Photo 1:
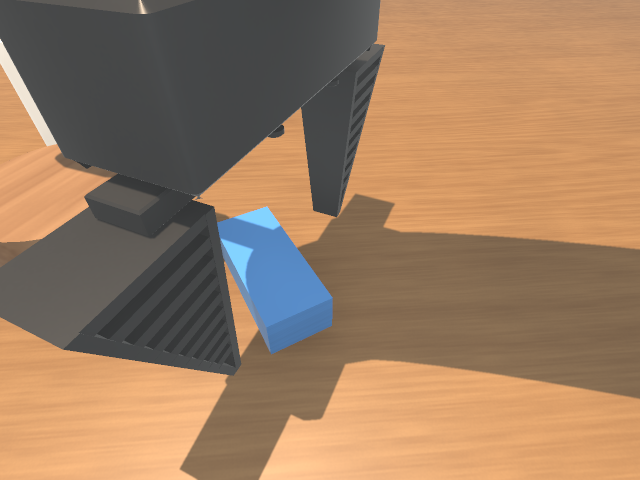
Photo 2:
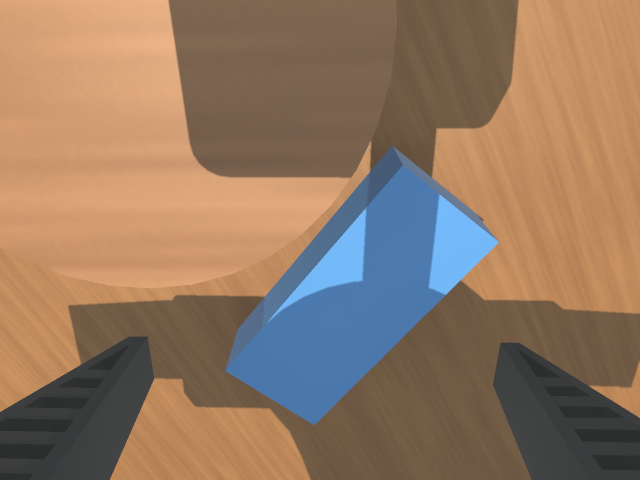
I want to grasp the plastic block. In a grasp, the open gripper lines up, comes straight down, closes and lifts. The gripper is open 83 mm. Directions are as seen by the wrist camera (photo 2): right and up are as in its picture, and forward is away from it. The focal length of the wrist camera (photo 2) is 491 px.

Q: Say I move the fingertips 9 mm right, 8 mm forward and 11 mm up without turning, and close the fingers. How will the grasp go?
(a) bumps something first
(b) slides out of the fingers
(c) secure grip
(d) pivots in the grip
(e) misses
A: c
